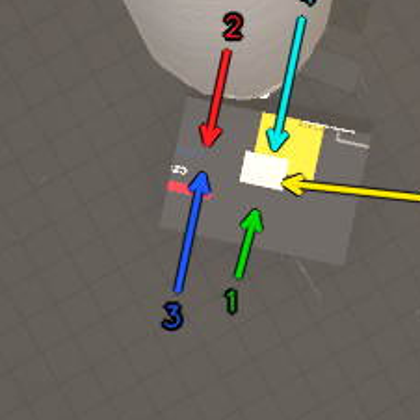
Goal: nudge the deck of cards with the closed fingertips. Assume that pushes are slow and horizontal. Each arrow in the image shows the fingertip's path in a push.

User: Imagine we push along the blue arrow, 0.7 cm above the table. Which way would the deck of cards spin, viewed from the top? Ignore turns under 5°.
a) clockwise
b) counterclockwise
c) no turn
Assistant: a
